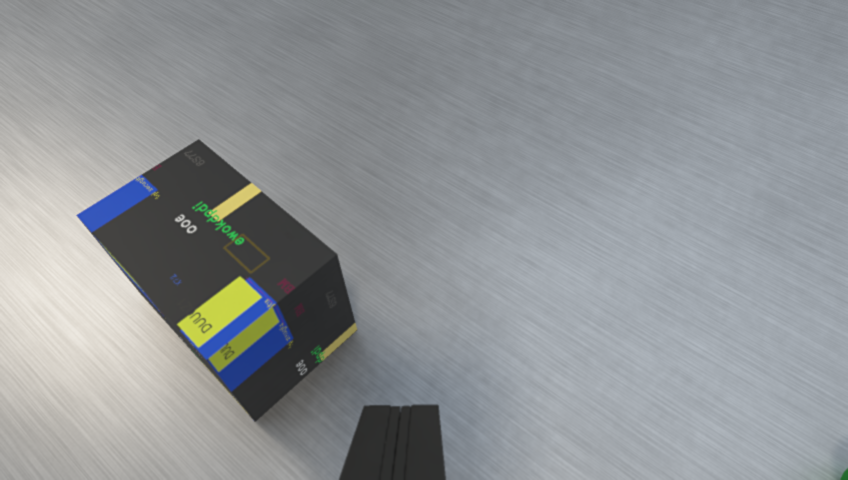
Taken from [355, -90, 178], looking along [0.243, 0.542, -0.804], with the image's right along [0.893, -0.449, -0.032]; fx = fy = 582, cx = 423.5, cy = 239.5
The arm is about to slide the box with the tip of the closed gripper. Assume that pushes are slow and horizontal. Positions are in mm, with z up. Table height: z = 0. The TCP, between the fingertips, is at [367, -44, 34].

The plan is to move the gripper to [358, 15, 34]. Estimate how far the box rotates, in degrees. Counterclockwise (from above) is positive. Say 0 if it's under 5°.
12

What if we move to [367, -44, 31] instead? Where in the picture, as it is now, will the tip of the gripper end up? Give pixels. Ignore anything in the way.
[402, 441]

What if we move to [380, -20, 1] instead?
[413, 383]

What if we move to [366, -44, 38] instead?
[397, 435]

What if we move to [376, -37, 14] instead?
[423, 421]
